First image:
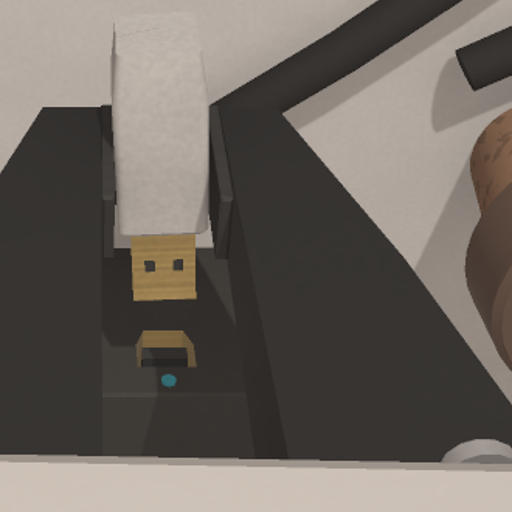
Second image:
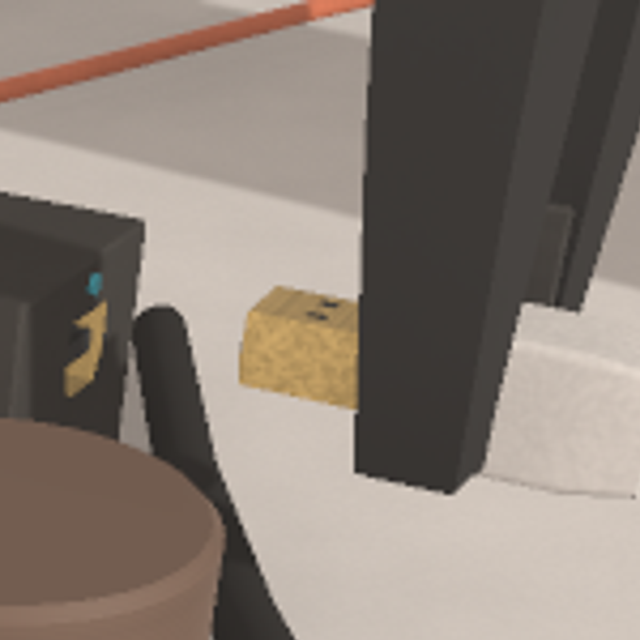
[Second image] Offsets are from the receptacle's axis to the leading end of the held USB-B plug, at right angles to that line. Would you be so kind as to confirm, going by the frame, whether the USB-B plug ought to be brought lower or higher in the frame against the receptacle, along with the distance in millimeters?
Lower, 4.5 mm
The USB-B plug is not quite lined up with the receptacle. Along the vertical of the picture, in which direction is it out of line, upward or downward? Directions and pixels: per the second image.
Upward
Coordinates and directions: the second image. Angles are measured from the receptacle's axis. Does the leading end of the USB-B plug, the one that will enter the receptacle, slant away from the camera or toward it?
toward
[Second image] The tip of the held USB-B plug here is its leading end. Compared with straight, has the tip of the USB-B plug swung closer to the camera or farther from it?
closer
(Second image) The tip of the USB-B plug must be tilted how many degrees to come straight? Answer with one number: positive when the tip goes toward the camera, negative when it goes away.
-4°
